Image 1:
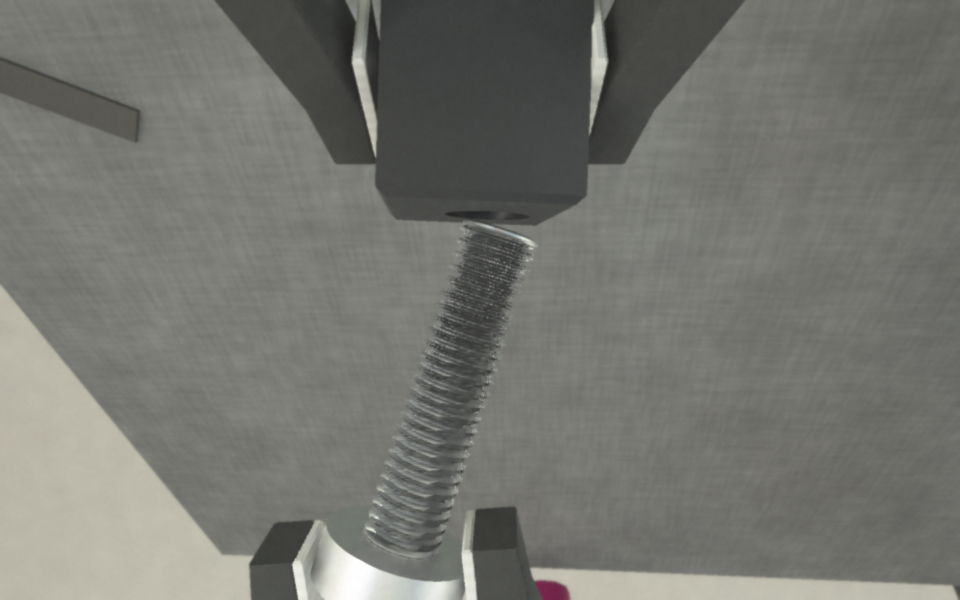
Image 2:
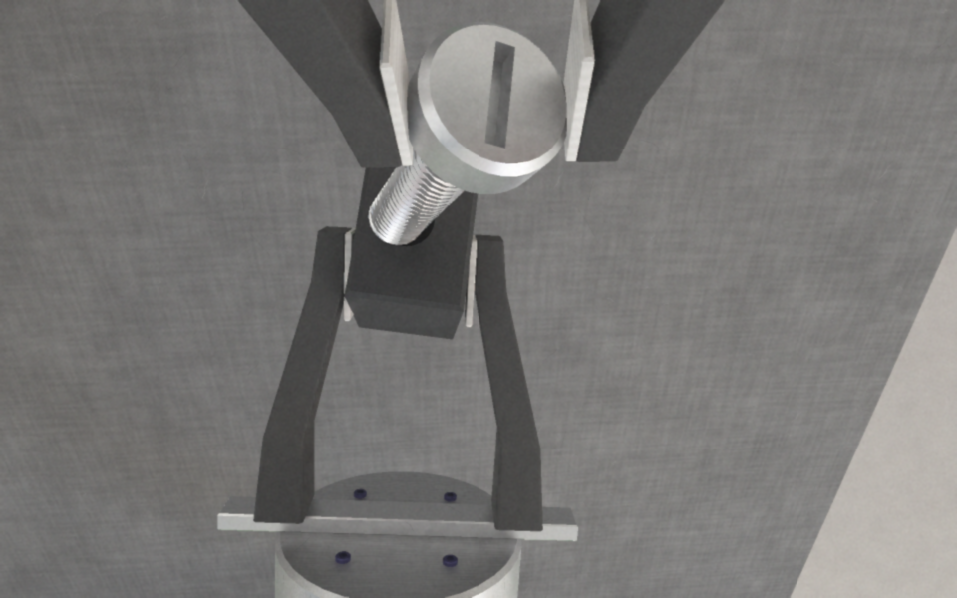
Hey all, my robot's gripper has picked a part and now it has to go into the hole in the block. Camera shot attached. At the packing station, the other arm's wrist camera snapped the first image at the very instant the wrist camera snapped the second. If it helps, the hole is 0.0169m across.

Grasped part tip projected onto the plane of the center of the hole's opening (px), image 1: [501, 215]

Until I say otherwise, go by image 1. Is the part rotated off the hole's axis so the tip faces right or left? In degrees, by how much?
Right, 15.9°

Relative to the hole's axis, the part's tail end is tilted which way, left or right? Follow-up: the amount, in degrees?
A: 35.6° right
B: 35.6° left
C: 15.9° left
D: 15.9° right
C
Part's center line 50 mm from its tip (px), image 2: [453, 150]
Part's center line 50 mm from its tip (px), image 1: [423, 471]
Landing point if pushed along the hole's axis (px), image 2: [395, 222]
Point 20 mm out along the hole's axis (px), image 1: [483, 316]

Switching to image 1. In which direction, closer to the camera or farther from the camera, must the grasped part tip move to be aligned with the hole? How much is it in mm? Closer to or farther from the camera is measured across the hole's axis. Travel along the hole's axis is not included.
Farther, 1.4 mm
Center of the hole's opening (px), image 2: [405, 218]
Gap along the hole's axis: 3.0 mm
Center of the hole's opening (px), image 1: [487, 215]
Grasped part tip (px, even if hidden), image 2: [395, 219]
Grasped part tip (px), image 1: [501, 230]
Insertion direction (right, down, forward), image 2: [-0.10, 0.21, 0.97]

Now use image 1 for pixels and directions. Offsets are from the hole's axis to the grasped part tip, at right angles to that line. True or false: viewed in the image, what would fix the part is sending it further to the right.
False

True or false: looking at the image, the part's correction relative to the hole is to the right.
False

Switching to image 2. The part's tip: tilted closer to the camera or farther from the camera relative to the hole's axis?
Farther

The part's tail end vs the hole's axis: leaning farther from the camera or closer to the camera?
Closer

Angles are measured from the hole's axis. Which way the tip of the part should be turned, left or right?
It should be turned to the right.

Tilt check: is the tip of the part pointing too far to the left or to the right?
left
